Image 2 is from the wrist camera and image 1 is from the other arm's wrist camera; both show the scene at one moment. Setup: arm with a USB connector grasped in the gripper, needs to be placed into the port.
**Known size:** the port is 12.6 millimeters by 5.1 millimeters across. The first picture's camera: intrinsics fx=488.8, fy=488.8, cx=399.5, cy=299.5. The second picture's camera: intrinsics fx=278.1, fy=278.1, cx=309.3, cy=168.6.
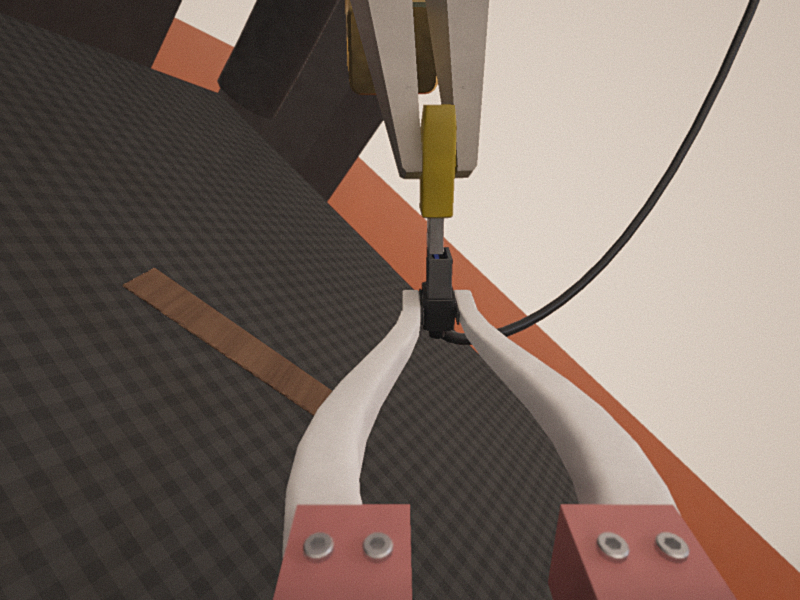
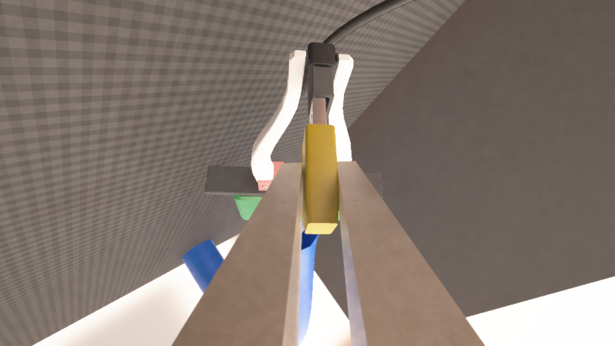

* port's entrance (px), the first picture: (439, 253)
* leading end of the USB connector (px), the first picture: (434, 249)
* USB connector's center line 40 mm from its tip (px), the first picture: (438, 120)
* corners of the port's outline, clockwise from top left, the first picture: (430, 247), (445, 247), (448, 258), (432, 258)
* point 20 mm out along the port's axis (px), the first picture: (441, 191)
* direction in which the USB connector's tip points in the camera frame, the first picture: [0.00, 0.93, 0.37]
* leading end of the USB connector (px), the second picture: (317, 108)
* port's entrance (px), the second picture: (320, 108)
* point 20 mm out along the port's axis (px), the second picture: (322, 156)
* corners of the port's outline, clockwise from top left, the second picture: (315, 96), (330, 97), (324, 119), (311, 118)
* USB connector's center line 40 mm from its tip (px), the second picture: (320, 214)
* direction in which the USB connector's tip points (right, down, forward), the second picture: [-0.01, -0.90, 0.43]
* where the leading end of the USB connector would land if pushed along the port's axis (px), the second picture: (316, 106)
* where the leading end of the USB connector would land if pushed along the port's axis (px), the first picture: (434, 252)

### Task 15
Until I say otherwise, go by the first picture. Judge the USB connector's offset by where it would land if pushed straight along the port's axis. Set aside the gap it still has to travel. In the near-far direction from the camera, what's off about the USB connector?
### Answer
It's too far from the camera.

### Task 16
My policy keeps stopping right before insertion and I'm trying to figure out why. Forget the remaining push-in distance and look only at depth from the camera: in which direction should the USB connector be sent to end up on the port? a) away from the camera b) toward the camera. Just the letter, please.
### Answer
b

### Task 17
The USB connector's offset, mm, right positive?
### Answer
-1.5 mm

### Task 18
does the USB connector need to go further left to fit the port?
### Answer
no

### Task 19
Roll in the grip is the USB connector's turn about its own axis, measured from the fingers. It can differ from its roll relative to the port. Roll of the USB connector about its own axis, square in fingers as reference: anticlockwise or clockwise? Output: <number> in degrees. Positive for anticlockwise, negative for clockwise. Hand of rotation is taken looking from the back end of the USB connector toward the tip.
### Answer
-8.0

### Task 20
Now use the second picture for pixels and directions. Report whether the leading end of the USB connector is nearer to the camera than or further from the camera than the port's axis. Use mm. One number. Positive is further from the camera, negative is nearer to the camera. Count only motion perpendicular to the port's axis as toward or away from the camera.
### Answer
-1.4

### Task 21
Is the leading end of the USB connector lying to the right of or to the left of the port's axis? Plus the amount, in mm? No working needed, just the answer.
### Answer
left, 1.3 mm

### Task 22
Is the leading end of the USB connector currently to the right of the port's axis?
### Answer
no
